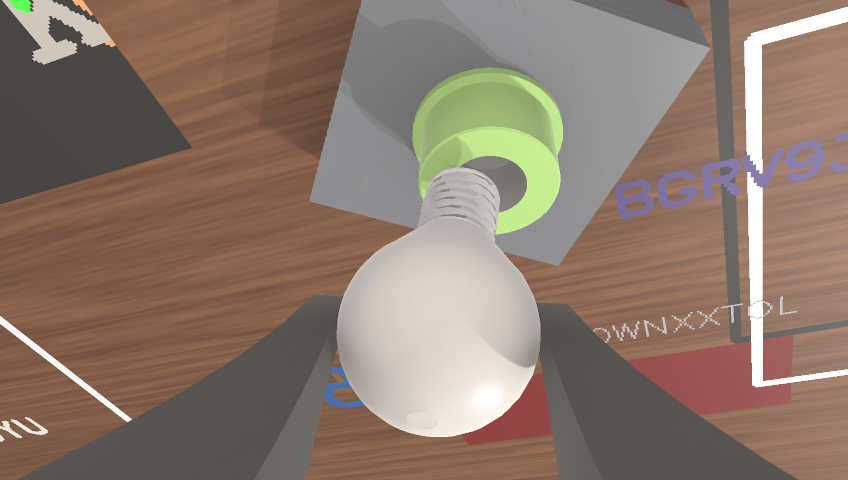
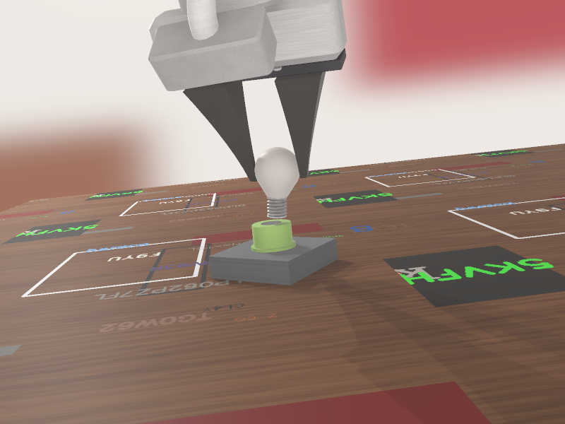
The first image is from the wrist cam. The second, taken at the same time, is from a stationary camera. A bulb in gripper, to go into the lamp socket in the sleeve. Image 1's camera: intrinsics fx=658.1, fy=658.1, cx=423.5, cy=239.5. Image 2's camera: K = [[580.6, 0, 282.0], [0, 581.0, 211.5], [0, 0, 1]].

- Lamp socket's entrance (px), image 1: [488, 186]
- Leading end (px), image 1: [463, 194]
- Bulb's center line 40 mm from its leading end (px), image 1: [430, 376]
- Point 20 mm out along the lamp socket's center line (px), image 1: [491, 262]
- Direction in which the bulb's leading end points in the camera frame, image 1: [0.16, -0.70, 0.70]
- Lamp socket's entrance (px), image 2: [271, 222]
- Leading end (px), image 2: [276, 216]
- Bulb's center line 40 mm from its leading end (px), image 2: [277, 157]
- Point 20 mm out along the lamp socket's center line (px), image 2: [268, 194]
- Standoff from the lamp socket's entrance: 4.4 mm
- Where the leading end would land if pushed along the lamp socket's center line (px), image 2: [277, 223]
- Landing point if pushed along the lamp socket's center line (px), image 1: [463, 179]
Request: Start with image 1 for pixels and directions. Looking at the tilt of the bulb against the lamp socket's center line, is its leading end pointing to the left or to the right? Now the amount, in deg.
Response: Right, 6.6°
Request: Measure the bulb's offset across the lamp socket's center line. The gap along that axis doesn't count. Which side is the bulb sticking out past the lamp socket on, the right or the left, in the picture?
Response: left
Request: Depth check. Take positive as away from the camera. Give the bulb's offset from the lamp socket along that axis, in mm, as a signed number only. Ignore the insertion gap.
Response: -1.9
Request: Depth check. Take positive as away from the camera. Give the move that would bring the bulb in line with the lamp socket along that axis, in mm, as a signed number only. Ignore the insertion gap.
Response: +1.9
